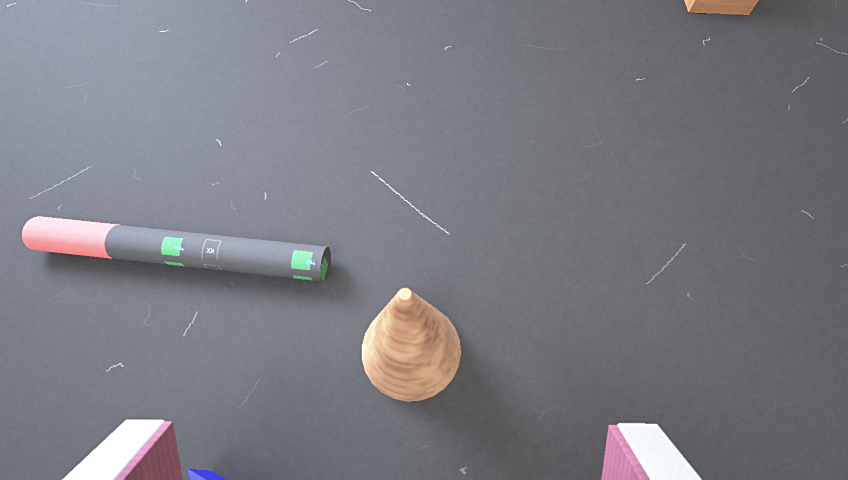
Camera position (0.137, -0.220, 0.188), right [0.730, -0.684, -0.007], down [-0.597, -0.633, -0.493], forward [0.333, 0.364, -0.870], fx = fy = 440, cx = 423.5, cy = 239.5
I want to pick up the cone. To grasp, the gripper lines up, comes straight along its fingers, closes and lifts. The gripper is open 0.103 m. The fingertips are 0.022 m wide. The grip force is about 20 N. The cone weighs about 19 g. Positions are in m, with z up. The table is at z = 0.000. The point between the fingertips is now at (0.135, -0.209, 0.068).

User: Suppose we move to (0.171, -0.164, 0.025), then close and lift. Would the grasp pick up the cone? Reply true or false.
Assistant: true

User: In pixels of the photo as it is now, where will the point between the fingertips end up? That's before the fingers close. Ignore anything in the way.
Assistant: (392, 303)

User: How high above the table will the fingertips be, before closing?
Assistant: 0.025 m
